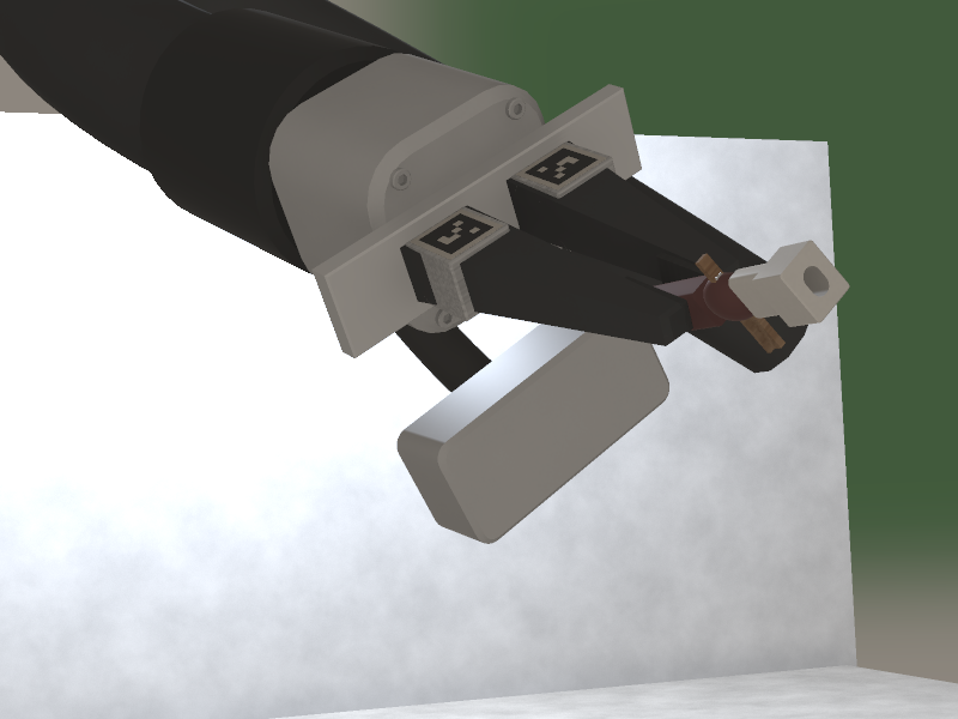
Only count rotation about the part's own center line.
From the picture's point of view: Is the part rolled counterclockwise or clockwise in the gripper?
counterclockwise
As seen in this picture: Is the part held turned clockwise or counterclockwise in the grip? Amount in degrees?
13 deg counterclockwise
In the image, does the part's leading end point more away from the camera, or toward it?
toward
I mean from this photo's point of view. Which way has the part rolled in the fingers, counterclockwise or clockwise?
counterclockwise
